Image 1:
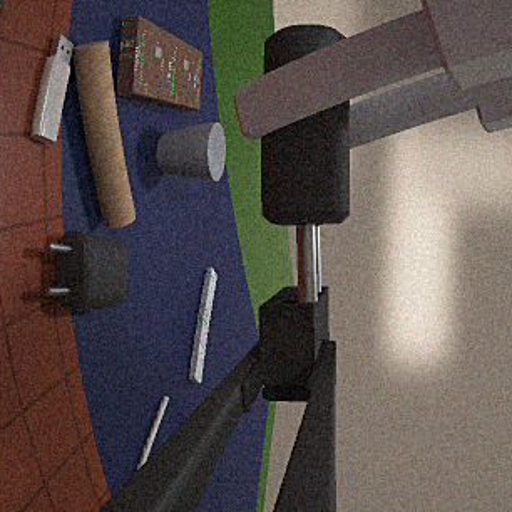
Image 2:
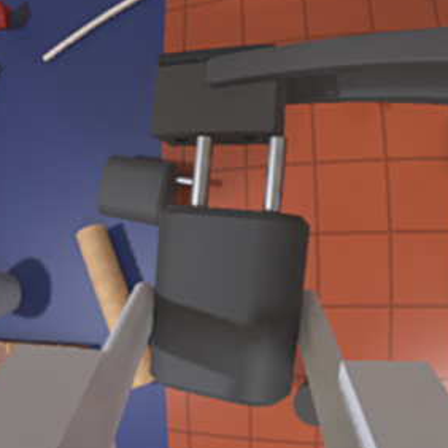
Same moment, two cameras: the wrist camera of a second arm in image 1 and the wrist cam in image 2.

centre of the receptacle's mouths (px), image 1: (297, 295)
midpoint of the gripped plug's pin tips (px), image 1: (311, 297)
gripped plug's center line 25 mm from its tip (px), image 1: (308, 196)
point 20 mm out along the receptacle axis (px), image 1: (297, 219)
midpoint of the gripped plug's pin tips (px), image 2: (241, 136)
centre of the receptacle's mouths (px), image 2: (217, 139)
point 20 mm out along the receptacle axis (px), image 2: (212, 215)
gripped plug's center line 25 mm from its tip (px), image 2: (231, 237)
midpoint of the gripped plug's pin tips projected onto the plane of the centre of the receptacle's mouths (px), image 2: (241, 133)
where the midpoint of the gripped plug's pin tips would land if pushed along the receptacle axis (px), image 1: (311, 300)
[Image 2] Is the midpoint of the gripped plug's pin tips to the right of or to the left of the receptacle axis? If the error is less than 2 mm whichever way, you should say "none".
right
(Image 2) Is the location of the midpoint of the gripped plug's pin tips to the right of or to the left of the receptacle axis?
right
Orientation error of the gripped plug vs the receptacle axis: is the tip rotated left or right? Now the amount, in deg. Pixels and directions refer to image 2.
1.6° right
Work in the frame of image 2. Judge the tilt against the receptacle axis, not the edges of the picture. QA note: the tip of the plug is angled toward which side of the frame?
Right
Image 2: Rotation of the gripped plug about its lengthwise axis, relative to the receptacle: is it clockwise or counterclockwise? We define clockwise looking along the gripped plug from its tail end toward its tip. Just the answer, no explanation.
counterclockwise
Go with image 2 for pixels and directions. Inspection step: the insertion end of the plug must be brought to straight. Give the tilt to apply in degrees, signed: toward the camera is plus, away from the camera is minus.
-3.0°
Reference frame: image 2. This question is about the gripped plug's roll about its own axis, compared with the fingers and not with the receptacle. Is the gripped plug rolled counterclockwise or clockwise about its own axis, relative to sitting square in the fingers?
counterclockwise
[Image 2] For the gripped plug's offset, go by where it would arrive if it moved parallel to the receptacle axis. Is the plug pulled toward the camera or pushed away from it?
pulled
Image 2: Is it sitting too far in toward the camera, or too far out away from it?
Too far in toward the camera
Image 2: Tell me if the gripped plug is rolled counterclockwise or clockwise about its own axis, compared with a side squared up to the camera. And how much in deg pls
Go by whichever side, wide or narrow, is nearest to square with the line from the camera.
21.6° counterclockwise
